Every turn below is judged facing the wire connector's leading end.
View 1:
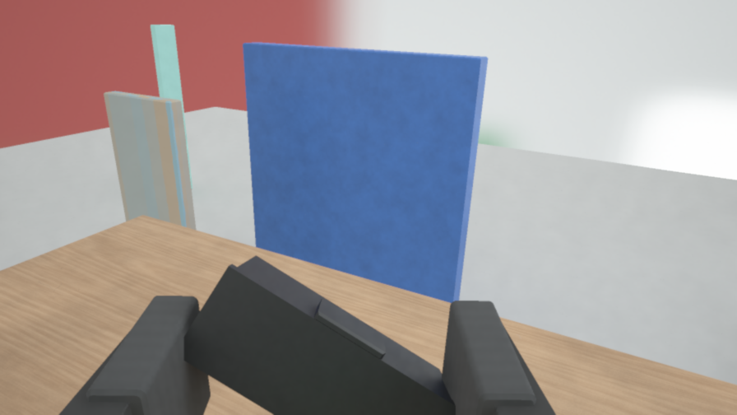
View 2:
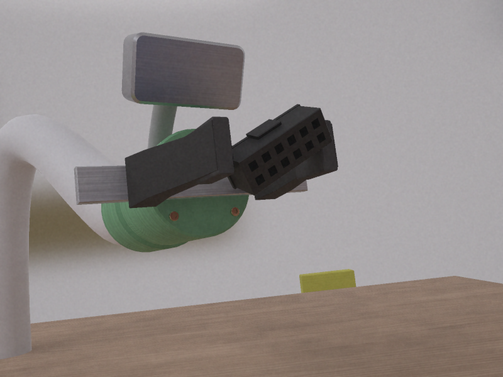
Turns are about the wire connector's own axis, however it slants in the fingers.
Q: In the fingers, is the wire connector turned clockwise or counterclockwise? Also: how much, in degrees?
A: Counterclockwise, 31 degrees
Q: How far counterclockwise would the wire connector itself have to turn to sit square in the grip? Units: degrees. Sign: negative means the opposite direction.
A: -31
